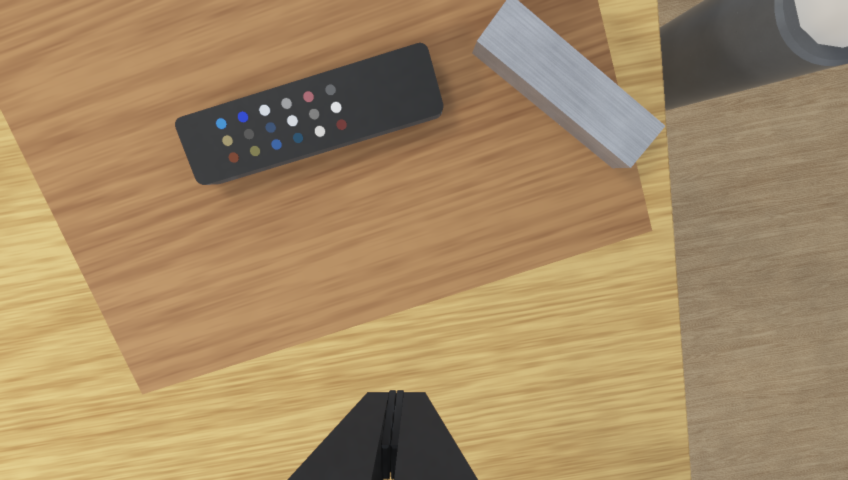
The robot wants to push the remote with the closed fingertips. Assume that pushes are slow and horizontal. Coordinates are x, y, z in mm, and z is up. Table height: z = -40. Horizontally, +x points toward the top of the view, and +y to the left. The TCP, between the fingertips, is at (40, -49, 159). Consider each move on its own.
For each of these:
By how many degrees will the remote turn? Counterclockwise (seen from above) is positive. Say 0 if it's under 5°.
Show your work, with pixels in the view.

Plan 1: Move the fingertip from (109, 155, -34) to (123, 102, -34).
Center of mass: (312, 117)
Path: (136, 166) to (206, 147)
The line of the push goes through the center of mass.
That leaves almost no lever to turn it.
Answer: 0

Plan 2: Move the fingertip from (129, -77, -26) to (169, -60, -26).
Center of mass: (312, 117)
Path: (451, 138) to (426, 79)
Looking along the push, its line passes 85 mm right of the center of mass.
Pushing on the right turns it counterclockwise.
Answer: 15

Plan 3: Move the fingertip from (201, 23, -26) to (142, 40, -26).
Center of mass: (312, 117)
Path: (304, 30) to (286, 120)
Looking along the push, its line passes 16 mm right of the center of mass.
Pushing on the right turns it counterclockwise.
Answer: 11
